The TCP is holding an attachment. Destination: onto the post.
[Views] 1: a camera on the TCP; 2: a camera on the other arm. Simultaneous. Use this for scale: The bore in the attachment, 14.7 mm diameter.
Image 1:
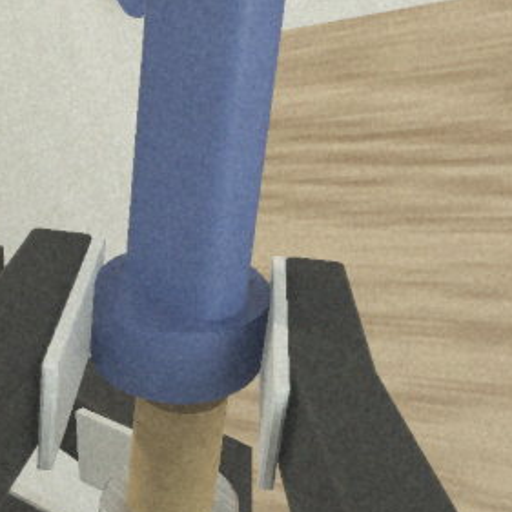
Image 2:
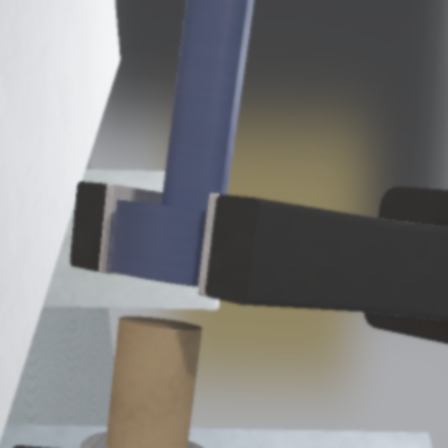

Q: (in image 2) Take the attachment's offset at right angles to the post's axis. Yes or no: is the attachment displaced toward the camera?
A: No

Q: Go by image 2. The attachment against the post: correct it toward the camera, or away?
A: toward the camera

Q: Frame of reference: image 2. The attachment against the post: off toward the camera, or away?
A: away

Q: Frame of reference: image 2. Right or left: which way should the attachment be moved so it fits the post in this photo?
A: left
